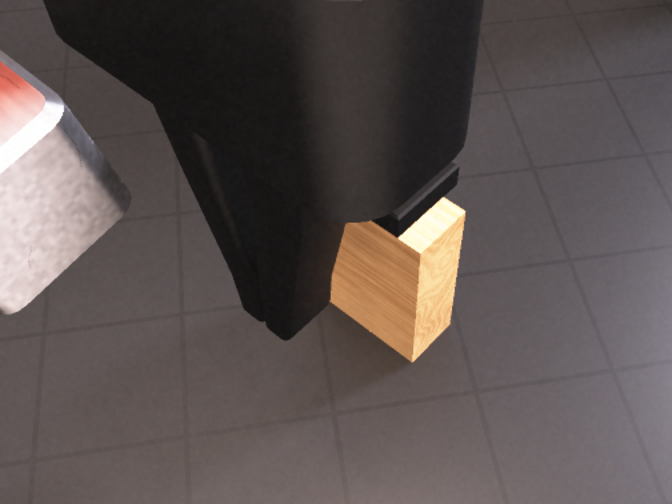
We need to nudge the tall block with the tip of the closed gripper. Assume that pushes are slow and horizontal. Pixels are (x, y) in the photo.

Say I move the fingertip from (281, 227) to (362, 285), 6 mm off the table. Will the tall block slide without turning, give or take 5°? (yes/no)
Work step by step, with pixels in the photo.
In the photo, it goes mostly right.
The center of mass is at (385, 257). Projected to the push's height, it's at (384, 301).
The push's line passes through the center of mass.
Pushing right, through the center of mass, slides it with almost no turn.
Answer: yes
